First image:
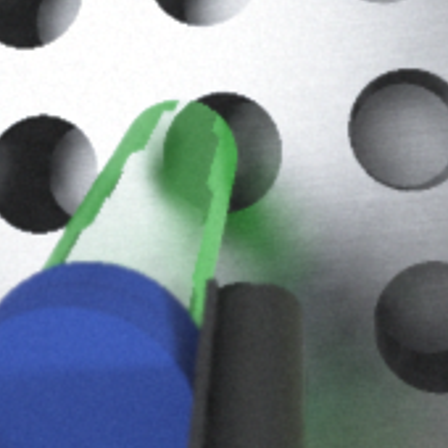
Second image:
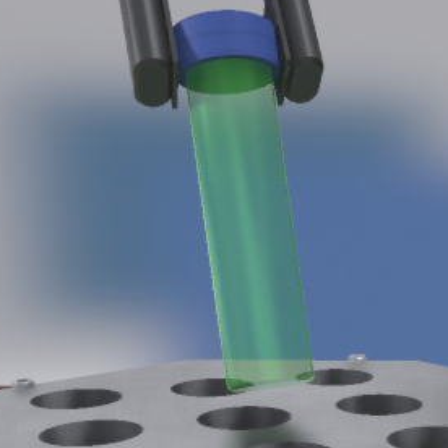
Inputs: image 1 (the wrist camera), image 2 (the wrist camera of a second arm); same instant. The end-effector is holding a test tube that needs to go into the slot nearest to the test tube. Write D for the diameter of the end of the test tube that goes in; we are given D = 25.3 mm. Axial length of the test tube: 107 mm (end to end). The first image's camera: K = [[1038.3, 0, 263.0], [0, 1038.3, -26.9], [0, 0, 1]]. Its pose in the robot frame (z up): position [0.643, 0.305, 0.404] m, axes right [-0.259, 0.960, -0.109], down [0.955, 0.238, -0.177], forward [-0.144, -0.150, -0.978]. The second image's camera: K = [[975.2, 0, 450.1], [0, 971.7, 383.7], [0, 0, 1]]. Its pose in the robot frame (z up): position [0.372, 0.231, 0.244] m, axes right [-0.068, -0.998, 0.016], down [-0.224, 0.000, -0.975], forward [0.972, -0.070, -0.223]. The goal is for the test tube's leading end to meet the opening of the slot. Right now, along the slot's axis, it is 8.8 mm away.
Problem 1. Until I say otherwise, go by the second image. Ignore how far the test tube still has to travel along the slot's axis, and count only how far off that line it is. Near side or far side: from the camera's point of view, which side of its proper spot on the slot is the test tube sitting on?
Far side
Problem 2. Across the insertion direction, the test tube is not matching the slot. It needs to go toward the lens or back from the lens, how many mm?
Toward the lens, 1.7 mm.
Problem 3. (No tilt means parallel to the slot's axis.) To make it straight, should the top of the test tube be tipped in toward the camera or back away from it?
It should be tipped 17 degrees in toward the camera.
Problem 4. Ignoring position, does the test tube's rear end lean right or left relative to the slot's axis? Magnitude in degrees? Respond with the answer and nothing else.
6° left
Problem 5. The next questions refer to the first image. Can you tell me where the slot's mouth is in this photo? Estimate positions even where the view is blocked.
(222, 151)
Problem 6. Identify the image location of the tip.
(179, 154)
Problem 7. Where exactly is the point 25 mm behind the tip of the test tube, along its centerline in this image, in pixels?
(163, 193)
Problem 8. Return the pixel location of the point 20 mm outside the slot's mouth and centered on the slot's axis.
(208, 150)
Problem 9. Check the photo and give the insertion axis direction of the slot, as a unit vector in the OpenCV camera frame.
[0.11, 0.18, 0.98]
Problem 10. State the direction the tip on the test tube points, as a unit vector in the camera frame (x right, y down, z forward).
[0.04, -0.13, 0.99]
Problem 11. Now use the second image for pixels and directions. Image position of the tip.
(271, 386)
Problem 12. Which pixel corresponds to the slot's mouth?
(244, 417)
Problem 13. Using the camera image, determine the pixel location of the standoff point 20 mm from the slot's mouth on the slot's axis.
(242, 350)
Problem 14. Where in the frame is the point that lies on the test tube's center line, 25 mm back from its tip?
(260, 302)
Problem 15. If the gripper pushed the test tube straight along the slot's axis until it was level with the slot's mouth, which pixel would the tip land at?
(272, 415)
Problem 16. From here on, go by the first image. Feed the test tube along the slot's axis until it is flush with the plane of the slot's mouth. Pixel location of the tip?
(186, 154)
